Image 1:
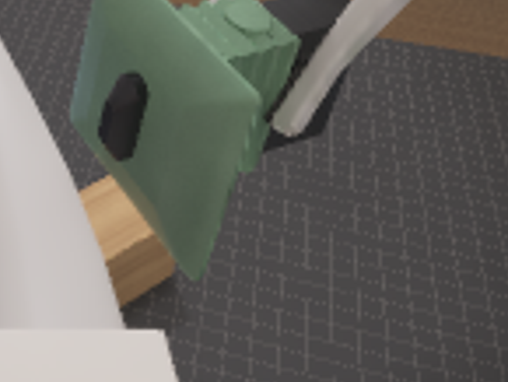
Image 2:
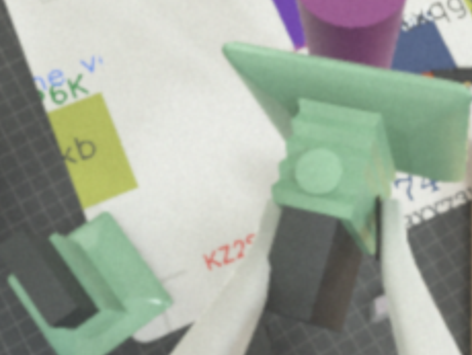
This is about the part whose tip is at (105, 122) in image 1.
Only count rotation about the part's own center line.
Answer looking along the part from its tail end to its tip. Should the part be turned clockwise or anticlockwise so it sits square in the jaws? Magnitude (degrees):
7.1° clockwise
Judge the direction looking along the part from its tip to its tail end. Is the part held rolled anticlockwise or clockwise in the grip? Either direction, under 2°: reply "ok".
clockwise
